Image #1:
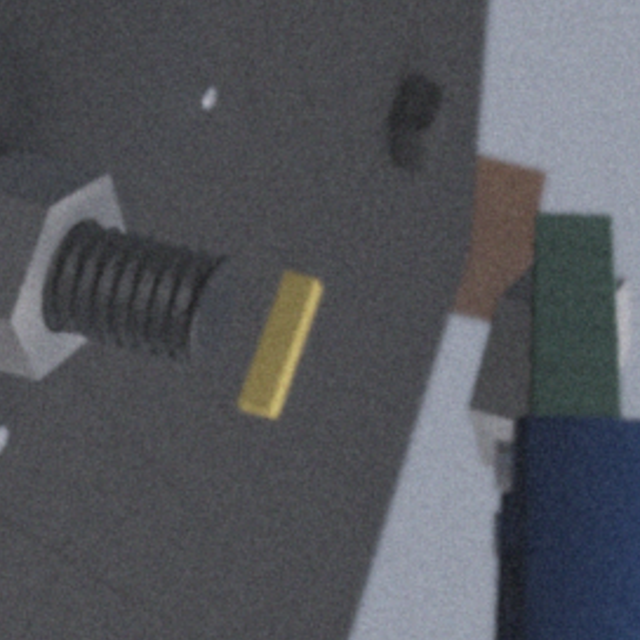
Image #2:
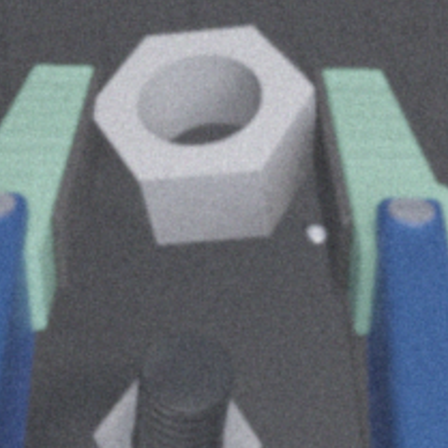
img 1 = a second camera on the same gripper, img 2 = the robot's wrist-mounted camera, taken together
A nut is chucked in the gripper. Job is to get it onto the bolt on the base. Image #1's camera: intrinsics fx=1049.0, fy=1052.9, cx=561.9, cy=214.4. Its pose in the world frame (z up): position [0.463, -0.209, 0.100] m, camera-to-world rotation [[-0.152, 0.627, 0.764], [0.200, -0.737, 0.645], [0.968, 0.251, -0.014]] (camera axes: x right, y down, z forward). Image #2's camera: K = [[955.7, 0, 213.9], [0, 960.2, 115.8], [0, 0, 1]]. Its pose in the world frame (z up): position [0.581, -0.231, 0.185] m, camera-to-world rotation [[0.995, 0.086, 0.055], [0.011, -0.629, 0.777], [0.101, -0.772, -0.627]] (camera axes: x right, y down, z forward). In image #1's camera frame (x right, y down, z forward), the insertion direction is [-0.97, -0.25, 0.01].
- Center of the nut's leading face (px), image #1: x=509, y=359
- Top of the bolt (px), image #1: x=217, y=312
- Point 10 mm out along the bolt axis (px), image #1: x=287, y=331
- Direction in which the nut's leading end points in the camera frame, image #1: [-0.94, -0.21, 0.27]
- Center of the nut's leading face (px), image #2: x=212, y=165
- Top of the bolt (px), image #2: x=187, y=369
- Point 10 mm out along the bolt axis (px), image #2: x=192, y=330
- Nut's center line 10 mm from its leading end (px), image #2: x=203, y=117
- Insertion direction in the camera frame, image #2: [-0.10, 0.77, 0.63]
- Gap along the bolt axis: 40.4 mm
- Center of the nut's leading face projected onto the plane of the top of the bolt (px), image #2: x=188, y=346
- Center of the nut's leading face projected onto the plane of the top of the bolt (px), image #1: x=231, y=286

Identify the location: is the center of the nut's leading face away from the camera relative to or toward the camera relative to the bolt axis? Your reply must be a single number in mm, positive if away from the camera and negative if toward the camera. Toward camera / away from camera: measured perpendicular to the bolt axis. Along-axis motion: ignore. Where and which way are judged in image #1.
2.4

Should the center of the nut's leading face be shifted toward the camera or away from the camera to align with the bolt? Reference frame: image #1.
Toward

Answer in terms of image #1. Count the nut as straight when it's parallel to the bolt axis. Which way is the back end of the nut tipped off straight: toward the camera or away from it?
The back end is tipped toward the camera.

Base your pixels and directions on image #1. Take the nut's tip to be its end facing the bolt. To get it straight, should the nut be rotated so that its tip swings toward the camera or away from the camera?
Toward the camera

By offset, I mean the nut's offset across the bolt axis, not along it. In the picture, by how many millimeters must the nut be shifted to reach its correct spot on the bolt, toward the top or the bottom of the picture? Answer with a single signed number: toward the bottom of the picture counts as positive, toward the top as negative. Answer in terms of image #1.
+3.9 mm

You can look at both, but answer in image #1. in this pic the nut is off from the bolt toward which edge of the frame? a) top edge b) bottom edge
a
